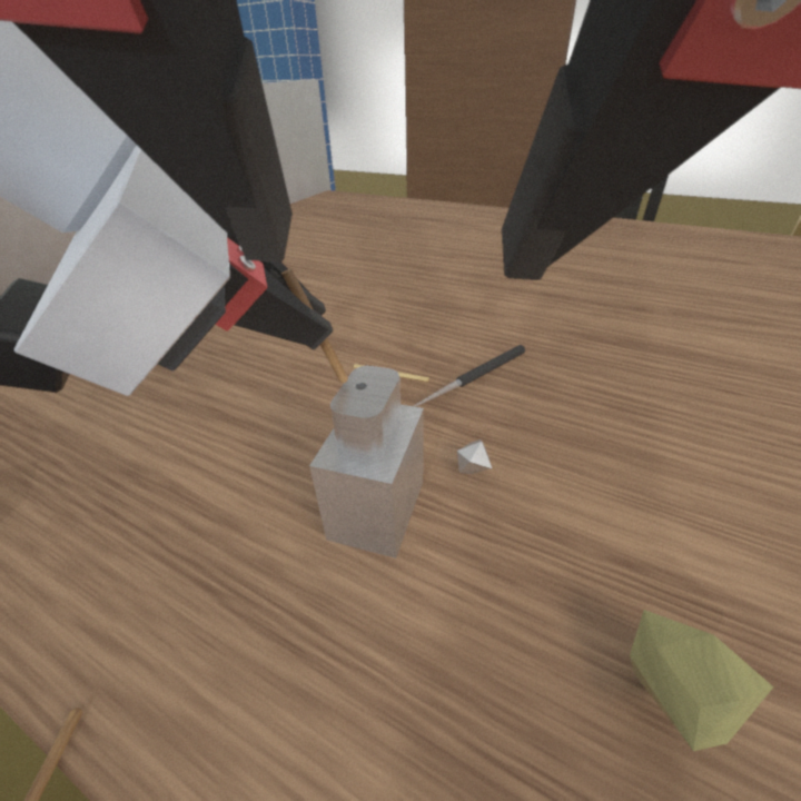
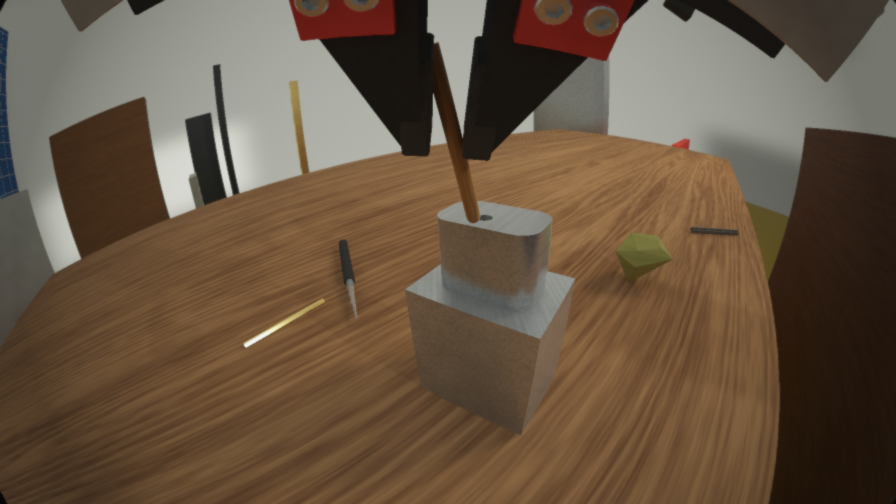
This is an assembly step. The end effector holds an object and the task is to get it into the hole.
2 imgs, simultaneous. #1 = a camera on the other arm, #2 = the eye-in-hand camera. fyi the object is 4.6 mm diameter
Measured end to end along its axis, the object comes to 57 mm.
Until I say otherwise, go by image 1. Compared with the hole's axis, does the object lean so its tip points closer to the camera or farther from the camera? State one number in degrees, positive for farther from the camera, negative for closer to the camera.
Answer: -8
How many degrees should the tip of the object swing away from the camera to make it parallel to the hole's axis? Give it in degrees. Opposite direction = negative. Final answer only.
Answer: 8
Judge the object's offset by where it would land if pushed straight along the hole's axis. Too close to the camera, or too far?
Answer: Too far.
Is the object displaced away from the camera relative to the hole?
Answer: Yes
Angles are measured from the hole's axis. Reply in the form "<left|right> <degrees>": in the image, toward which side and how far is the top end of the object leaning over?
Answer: left 19
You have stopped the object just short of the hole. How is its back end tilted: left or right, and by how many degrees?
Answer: Left, 19°
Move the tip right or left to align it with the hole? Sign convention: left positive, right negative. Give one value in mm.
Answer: -7.2
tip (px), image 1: (345, 382)
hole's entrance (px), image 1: (361, 386)
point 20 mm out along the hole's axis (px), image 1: (357, 349)
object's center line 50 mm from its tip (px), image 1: (294, 285)
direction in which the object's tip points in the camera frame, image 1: [0.36, 0.79, 0.50]
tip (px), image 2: (474, 221)
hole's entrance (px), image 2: (484, 217)
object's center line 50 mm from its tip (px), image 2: (436, 68)
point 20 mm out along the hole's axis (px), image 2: (483, 160)
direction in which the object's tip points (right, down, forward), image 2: [0.23, 0.70, 0.68]
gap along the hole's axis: 1.3 mm
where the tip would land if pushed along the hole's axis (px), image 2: (474, 225)
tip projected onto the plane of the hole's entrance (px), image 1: (345, 384)
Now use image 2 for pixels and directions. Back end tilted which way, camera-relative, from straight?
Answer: Toward the camera.
